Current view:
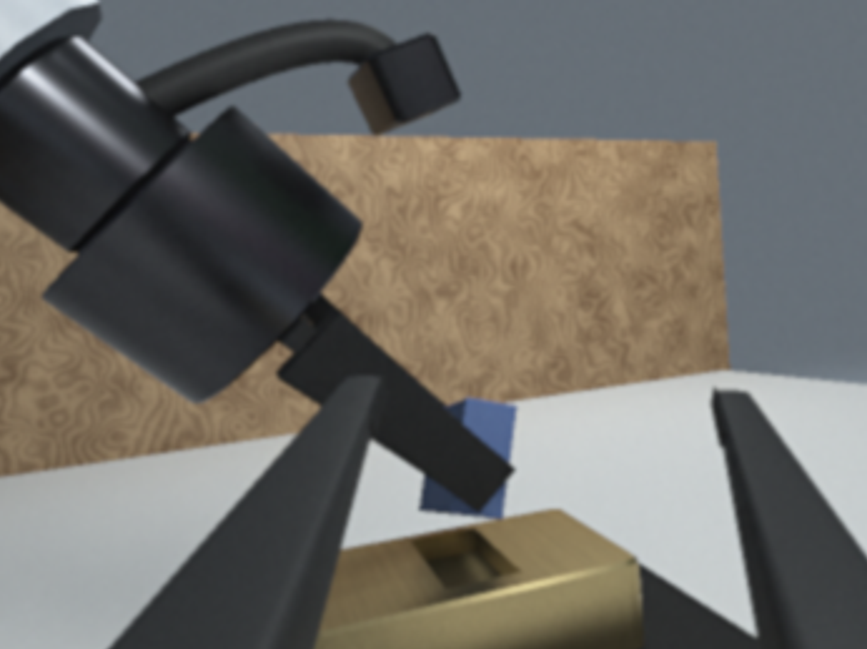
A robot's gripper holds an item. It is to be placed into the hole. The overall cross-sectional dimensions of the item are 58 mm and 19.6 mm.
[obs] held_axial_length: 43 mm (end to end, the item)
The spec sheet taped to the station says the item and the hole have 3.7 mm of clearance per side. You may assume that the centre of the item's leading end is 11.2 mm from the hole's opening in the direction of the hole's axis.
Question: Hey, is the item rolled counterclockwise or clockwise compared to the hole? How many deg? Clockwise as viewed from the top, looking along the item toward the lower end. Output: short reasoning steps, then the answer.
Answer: Across its lower end, its midline runs from [434, 512] to [480, 517]
Matched to the hole, that would run from [434, 512] to [480, 517]
So it's rolled about 0°
Answer: 0°

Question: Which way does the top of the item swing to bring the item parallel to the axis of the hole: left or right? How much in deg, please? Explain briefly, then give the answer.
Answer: Lower end at [457, 515]
30 mm back along its center line: [468, 439]
If it were straight, that would be at [450, 440]
The difference has a component of 18.3 px right
At about 2.58 px/mm, that's 18.3 / 2.58 = 7.1 mm
Its top leans asin(7.1 / 30) = 14° that way, so its lower end points left
Answer: 14° left

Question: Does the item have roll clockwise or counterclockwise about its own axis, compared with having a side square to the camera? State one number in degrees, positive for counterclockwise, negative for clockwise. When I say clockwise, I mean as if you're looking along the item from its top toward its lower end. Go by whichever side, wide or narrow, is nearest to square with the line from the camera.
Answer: 14

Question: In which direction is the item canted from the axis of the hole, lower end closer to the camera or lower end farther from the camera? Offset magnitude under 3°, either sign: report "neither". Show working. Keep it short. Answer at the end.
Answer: If it were straight, the item would be seen about 75° from end-on
It's seen about 90° from end-on
Its top leans 90 - 75 = 15° farther from the camera, so its lower end points closer to the camera
Answer: Closer
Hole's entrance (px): [461, 555]
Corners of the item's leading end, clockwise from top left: [419, 511], [451, 514], [501, 519], [463, 515]
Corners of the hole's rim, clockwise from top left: [409, 540], [474, 527], [522, 571], [445, 589]
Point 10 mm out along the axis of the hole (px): [459, 529]
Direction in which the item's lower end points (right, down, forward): [-0.10, 0.98, -0.18]
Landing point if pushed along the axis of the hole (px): [460, 542]
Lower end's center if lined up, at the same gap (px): [458, 526]
